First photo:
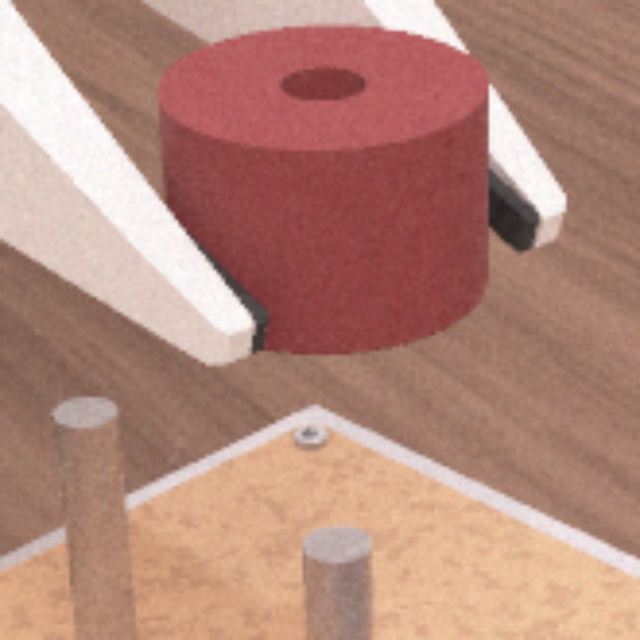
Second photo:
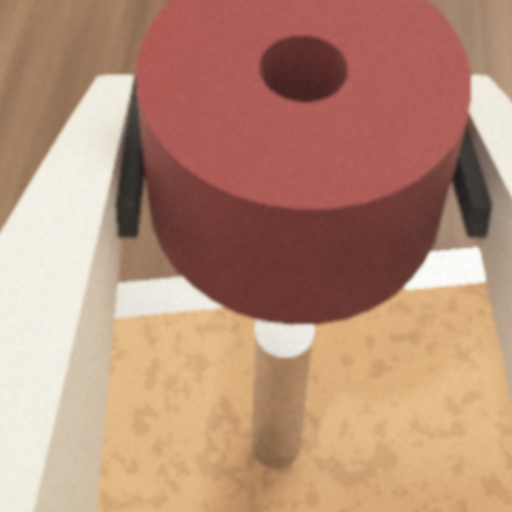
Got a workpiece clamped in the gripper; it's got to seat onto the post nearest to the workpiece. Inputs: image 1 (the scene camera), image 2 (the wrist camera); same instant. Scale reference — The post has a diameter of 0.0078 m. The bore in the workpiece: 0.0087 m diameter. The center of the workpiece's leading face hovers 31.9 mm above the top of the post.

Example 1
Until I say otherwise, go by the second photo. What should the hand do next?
It's lined up and straight, so push it straight on.
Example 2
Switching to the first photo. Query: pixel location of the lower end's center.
(329, 282)
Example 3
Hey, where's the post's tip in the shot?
(337, 543)
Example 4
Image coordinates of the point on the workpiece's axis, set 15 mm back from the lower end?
(325, 146)
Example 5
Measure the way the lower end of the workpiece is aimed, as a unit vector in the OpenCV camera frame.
[0.02, 0.82, 0.57]
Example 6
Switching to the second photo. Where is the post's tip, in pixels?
(284, 329)
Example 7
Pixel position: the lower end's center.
(294, 193)
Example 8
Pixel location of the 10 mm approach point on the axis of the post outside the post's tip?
(287, 291)
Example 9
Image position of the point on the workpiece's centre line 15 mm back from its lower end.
(300, 109)
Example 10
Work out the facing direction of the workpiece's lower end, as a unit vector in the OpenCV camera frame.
[0.00, 0.69, 0.73]
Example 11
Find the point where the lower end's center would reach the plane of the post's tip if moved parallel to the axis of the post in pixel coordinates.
(284, 329)
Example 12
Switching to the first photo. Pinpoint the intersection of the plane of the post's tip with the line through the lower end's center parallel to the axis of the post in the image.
(337, 543)
